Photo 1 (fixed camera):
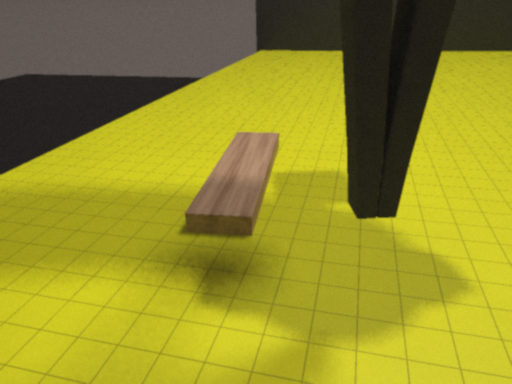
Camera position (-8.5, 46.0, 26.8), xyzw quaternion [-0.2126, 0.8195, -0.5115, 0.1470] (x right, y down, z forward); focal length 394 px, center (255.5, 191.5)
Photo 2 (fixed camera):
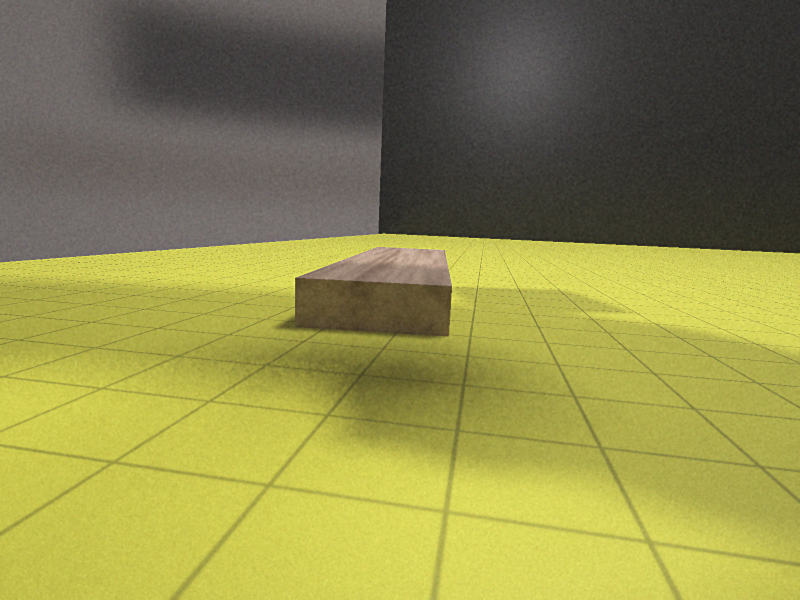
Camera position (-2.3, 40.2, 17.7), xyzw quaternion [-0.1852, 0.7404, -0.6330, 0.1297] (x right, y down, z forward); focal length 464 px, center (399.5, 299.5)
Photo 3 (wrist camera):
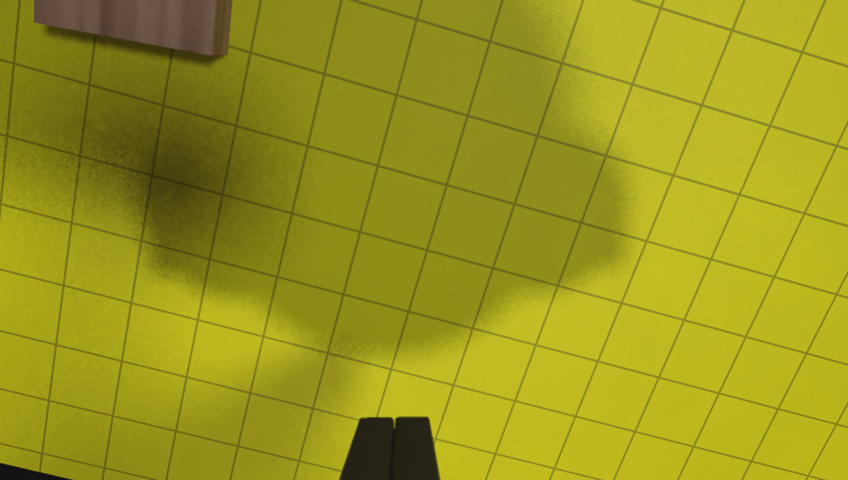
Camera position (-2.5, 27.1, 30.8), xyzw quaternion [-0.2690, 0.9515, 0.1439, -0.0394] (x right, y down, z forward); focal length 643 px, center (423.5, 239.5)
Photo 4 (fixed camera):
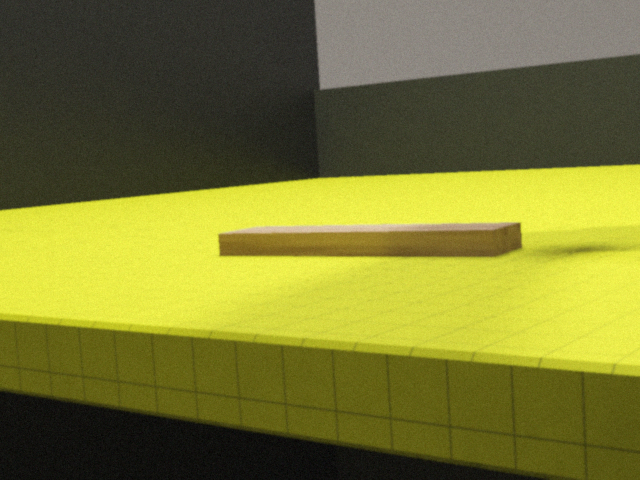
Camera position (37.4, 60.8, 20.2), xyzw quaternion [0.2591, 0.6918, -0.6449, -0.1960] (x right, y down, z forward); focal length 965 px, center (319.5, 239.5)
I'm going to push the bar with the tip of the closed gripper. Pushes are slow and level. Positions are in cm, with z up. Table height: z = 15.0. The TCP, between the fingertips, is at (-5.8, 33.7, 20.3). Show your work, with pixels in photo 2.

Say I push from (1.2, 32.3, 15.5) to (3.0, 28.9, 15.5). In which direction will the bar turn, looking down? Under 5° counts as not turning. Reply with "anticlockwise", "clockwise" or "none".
Center of mass: (398, 273)
Path: (410, 336) to (403, 302)
The line of the push goes through the center of mass.
That leaves almost no lever to turn it.
Answer: none
